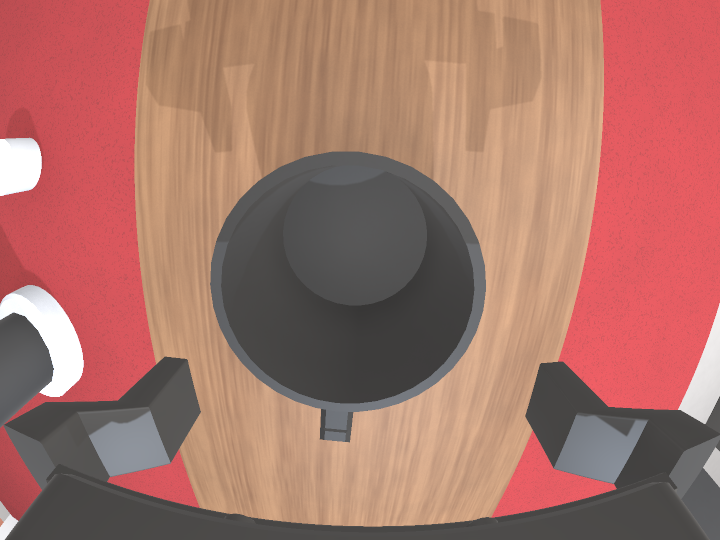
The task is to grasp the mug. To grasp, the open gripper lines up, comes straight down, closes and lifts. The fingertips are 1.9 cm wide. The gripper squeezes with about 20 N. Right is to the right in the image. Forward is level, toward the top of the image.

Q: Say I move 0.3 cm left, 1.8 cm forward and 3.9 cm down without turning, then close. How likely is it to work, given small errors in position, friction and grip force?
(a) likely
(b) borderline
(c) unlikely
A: a

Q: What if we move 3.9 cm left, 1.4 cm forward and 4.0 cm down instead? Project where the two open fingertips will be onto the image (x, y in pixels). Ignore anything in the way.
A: (145, 290) and (389, 296)

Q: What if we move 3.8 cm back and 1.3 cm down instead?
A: (231, 450) and (494, 453)

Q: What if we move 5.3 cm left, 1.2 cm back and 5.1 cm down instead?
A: (145, 334) and (352, 346)

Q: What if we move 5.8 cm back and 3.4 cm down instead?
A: (254, 448) and (472, 451)

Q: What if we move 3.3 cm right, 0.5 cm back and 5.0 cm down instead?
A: (325, 329) and (551, 327)

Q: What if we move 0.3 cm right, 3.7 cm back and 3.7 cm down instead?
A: (254, 410) and (485, 412)

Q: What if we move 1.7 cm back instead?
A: (206, 430) and (519, 434)
